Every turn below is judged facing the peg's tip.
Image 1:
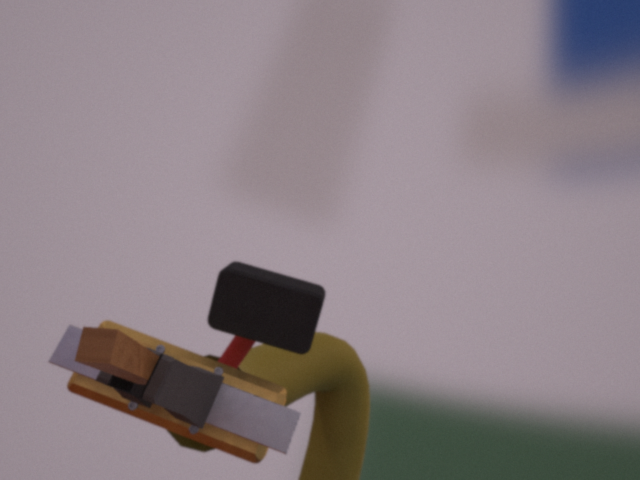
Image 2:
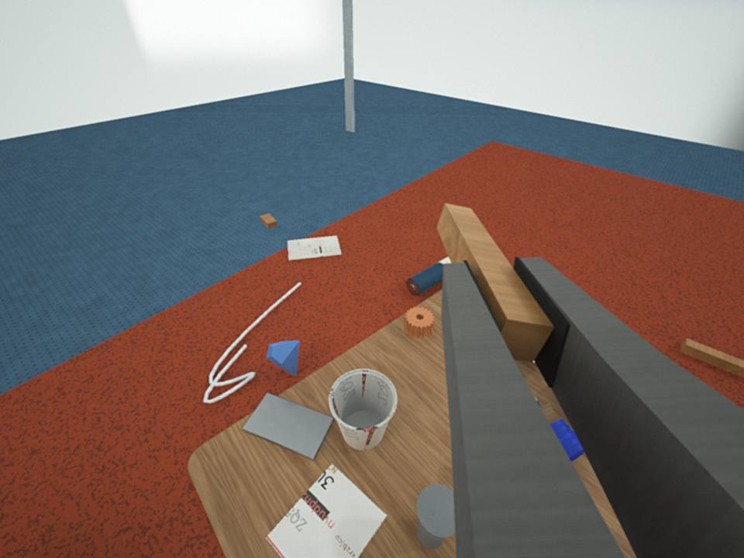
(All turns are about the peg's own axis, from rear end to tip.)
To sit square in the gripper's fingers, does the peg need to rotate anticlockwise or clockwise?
clockwise
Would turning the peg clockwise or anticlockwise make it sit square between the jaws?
clockwise
